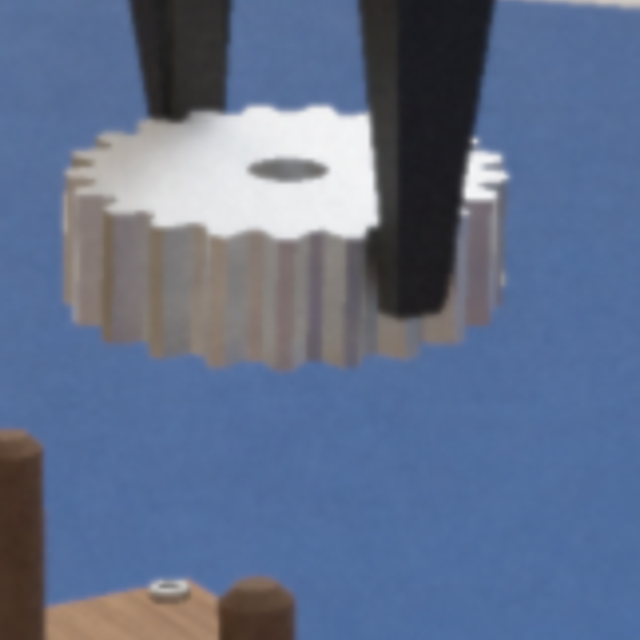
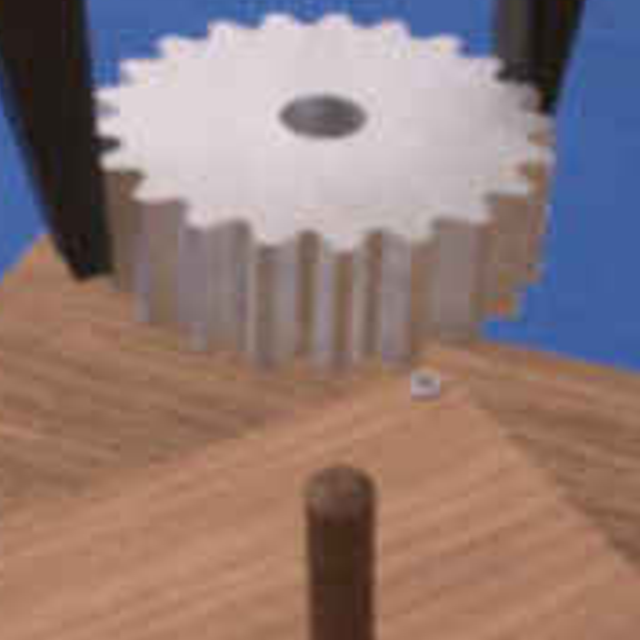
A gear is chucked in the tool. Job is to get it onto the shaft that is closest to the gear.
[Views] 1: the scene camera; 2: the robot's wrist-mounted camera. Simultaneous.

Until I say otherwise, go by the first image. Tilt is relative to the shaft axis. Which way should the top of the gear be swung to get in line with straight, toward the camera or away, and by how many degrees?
Away from the camera, 3°
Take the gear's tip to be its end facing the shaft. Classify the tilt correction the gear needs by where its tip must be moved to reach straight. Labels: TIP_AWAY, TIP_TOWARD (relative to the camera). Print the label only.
TIP_TOWARD
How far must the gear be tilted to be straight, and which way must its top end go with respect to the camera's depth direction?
3 degrees, top end away from the camera
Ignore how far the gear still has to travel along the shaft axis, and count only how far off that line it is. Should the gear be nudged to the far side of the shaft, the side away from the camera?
No
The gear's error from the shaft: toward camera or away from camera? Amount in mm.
Away from camera, 1 mm.
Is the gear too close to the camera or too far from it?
Too far
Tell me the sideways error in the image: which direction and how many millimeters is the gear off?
Right, 3 mm
